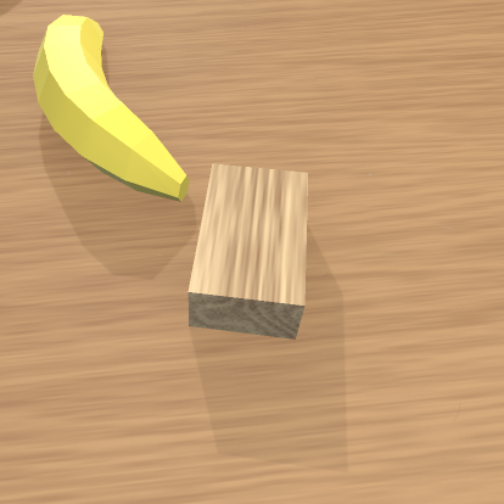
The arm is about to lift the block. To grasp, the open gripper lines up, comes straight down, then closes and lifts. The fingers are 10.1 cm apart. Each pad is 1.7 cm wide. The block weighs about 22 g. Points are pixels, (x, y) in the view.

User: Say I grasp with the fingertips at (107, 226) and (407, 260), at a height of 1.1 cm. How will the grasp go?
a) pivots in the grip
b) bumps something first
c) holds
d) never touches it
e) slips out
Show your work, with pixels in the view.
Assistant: Way in: clear.
The fingers overlap it by 0.8 cm from their tips.
Width at the pads: 3.3 cm
Once gripped, the pads press on it head-on.
Weight: about 22 g
Center of mass: (251, 245), 0.0 cm horizontally from the middle of where it's gripped
The pads can hold that.
Answer: c
